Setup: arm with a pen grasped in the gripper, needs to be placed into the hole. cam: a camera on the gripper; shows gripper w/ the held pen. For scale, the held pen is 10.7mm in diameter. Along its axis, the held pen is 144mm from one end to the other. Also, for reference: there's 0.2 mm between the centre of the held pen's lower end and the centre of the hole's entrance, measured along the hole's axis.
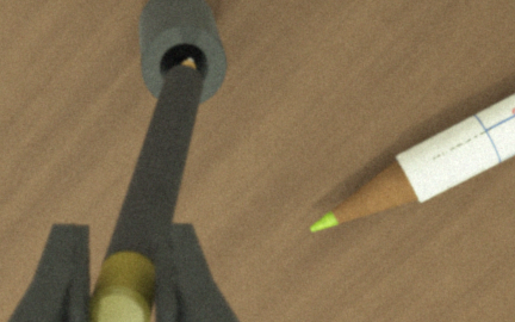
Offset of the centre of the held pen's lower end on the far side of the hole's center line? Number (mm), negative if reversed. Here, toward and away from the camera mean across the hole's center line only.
-2

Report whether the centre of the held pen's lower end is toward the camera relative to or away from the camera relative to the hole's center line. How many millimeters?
toward, 2 mm

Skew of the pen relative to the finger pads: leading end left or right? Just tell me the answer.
right

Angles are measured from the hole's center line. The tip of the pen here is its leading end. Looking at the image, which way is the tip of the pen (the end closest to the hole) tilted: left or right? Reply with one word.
right

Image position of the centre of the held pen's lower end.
(190, 60)

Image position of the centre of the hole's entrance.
(184, 67)

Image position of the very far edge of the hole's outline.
(188, 90)

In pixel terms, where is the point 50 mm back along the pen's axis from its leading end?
(173, 120)

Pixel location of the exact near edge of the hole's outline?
(179, 43)

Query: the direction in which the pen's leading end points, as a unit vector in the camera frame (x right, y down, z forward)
[0.14, -0.46, 0.88]

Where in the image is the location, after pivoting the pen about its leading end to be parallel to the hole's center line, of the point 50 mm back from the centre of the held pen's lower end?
(202, 119)

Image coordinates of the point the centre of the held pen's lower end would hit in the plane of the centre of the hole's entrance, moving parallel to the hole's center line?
(190, 59)

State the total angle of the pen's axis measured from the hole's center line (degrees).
8°
